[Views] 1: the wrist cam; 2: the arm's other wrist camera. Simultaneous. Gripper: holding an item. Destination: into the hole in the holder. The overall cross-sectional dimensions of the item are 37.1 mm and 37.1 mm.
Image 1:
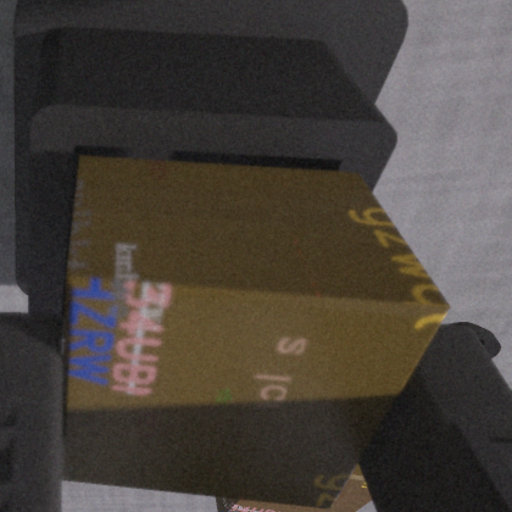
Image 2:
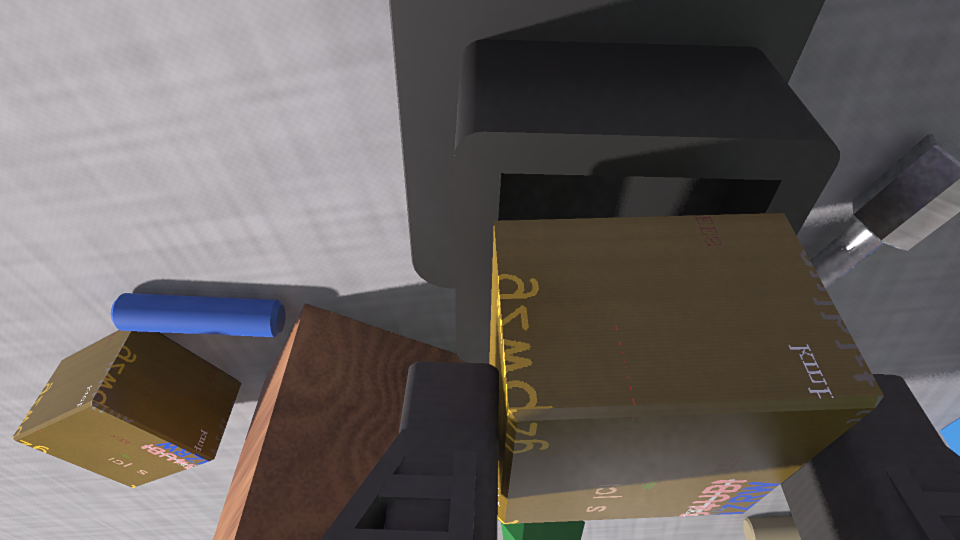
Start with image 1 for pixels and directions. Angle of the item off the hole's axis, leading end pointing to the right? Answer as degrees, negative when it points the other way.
+1

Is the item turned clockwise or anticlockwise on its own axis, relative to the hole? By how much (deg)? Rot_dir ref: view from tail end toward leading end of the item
Anticlockwise, 1 degree

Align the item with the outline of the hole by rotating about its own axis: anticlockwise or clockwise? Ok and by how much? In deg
Clockwise, 1 degree

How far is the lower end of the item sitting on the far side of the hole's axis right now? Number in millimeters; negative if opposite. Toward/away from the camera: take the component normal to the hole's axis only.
-0.5

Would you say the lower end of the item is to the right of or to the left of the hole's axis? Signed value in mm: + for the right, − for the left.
+1.2

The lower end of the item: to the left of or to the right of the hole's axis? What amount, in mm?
Right, 1.2 mm

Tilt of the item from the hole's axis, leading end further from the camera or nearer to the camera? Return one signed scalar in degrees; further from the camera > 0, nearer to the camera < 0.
+6
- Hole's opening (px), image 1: [182, 249]
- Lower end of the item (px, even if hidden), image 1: [193, 265]
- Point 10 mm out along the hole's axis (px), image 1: [191, 295]
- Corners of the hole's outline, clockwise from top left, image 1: [74, 144], [342, 159], [266, 330], [61, 317]
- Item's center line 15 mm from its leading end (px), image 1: [205, 336]
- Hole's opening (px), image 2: [614, 274]
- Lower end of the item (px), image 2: [611, 298]
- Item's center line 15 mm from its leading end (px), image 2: [632, 387]
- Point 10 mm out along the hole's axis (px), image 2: [625, 324]
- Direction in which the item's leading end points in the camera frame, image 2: [-0.04, -0.77, 0.63]
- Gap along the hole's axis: 4.4 mm
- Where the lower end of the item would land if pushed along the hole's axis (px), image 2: [607, 278]
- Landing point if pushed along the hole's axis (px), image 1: [189, 245]
